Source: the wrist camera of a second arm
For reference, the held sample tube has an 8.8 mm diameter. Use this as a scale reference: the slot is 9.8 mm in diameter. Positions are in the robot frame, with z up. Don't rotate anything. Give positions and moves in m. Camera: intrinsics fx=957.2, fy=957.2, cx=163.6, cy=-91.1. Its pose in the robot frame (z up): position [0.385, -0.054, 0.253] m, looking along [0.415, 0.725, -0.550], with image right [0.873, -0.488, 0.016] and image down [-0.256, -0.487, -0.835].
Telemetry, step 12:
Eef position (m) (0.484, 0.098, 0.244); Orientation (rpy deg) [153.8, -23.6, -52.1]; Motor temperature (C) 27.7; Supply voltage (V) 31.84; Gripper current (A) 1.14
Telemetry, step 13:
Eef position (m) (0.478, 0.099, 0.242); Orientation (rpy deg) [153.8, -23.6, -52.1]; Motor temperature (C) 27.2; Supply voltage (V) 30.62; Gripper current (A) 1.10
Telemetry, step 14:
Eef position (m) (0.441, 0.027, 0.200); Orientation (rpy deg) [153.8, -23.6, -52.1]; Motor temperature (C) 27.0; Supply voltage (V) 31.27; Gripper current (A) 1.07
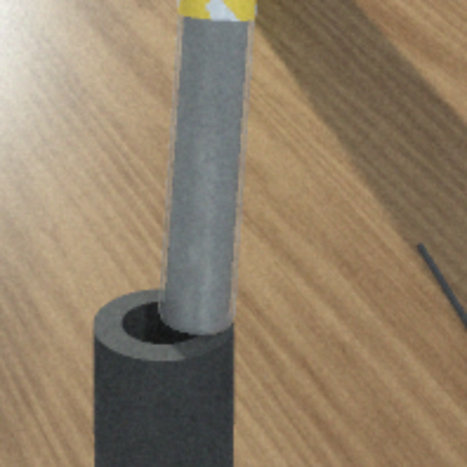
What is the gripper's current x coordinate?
0.441 m
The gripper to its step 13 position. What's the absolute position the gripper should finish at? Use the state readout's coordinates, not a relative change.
(0.478, 0.099, 0.242)
